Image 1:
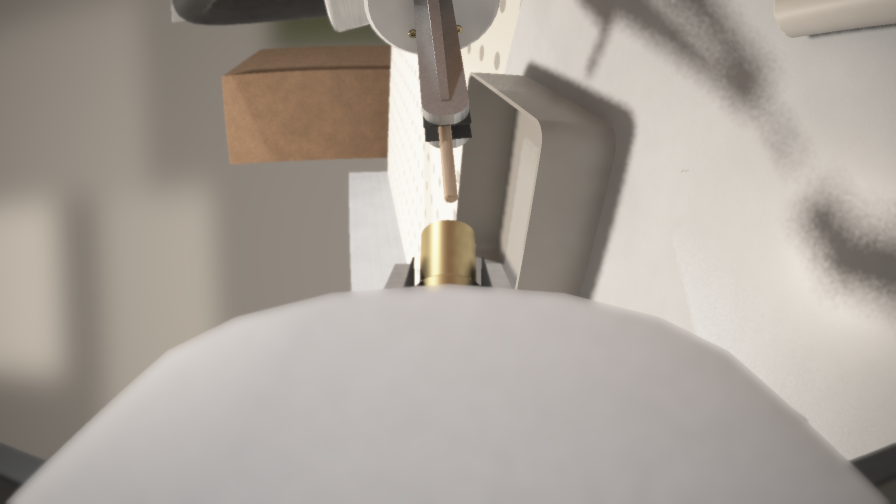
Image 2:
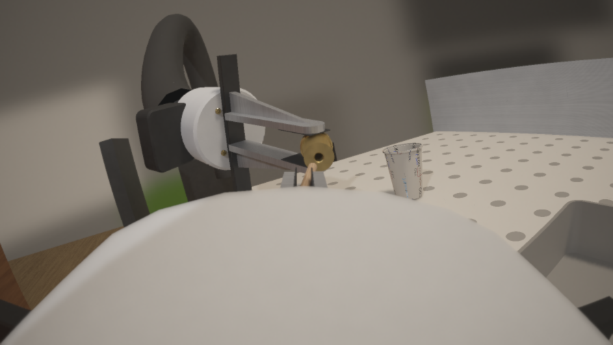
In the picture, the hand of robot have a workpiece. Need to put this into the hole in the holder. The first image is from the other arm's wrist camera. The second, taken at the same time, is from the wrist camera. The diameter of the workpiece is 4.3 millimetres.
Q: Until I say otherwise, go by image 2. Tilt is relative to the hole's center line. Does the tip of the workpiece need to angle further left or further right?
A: Further left
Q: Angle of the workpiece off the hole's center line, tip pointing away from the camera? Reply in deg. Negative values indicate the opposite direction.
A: 5
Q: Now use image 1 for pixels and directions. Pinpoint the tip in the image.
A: [451, 200]
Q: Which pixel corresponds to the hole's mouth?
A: [448, 236]
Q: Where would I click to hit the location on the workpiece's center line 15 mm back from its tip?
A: [447, 161]
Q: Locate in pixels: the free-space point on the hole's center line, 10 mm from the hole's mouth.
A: [448, 210]
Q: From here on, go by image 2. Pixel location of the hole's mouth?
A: [319, 157]
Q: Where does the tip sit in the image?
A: [312, 166]
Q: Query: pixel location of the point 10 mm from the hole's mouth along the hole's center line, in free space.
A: [320, 163]
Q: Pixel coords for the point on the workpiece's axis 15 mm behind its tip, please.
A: [309, 175]
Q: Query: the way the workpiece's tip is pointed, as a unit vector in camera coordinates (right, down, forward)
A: [0.12, -0.29, 0.95]
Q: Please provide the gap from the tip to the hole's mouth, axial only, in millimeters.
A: 10.8
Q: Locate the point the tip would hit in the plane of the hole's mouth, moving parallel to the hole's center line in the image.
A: [311, 159]
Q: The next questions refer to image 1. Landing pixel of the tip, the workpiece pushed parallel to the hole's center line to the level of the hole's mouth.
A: [451, 228]
